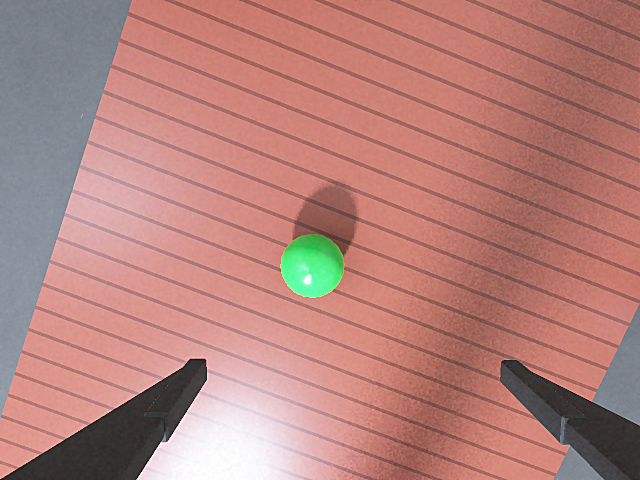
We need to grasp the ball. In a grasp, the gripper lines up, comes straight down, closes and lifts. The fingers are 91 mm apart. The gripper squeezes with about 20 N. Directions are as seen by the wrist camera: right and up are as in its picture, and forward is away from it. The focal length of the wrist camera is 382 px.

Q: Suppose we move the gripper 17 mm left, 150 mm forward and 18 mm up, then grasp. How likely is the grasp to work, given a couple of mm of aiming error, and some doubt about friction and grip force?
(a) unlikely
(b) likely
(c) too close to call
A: b

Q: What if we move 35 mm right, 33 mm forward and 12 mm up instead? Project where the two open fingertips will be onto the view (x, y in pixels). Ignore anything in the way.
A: (318, 311) and (548, 312)

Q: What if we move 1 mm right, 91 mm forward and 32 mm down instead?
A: (257, 372) and (423, 373)

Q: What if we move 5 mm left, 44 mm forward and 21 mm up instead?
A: (226, 286) and (439, 287)

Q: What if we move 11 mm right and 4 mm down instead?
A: (242, 383) and (535, 385)

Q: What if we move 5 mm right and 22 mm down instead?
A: (222, 438) and (515, 440)

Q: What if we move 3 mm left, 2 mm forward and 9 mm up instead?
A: (201, 338) and (488, 339)

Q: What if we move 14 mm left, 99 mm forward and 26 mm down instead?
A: (233, 356) and (393, 357)

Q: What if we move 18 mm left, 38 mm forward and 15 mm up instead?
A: (190, 302) and (411, 303)
